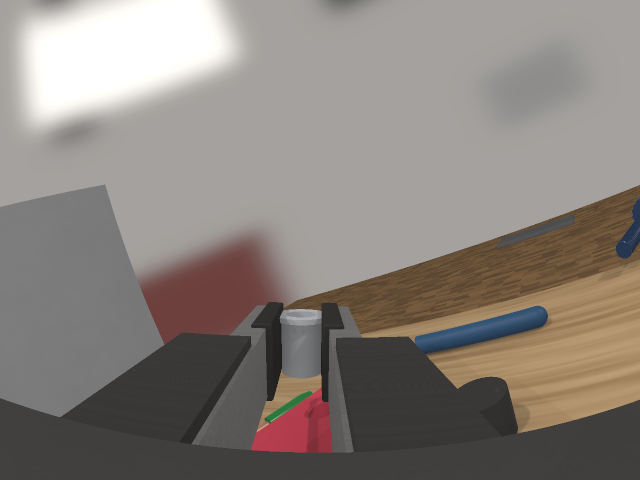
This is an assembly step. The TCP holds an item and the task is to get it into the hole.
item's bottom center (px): (301, 371)
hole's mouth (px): (324, 407)
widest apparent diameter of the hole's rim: 37 px
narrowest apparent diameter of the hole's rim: 15 px
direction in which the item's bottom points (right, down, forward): [-0.01, 1.00, 0.00]
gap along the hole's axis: 21 mm
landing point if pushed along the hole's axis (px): (321, 412)
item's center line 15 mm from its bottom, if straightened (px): (286, 339)
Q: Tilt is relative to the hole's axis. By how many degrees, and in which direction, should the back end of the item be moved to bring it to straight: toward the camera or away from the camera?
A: 4.6°, away from the camera
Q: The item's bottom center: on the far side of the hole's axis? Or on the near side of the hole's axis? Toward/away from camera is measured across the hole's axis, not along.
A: near side
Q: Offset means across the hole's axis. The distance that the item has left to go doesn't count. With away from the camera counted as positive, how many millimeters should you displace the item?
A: 4 mm
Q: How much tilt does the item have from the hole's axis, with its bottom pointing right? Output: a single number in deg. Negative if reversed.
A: -22.8
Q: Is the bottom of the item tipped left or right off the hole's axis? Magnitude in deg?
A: 22.8° left
